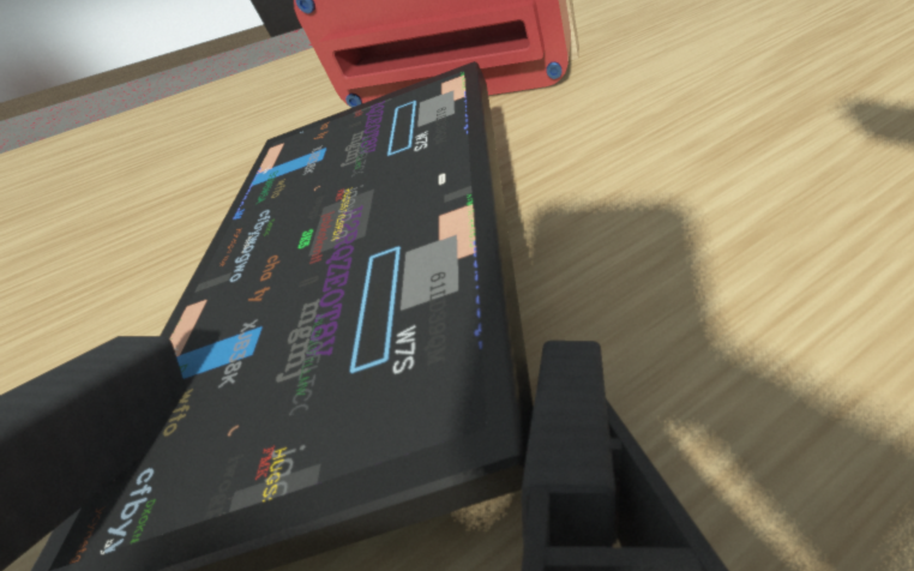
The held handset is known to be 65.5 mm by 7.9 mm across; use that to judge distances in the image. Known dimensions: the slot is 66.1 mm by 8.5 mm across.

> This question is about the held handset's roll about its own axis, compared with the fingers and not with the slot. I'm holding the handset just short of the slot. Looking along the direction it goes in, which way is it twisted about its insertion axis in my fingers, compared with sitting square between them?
Counterclockwise
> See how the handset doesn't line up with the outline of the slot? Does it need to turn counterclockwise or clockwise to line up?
clockwise
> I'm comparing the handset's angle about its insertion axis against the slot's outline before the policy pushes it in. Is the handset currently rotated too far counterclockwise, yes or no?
Yes.
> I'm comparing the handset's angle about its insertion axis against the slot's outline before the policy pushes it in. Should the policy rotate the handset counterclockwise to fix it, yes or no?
No.
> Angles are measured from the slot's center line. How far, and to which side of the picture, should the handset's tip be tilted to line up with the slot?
13° to the right
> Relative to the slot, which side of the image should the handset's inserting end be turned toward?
Right
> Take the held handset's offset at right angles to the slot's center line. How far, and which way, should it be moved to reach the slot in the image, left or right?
8 mm right
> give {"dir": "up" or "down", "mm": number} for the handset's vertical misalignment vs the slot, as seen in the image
{"dir": "down", "mm": 6}
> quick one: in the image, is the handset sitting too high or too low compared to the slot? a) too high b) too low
b
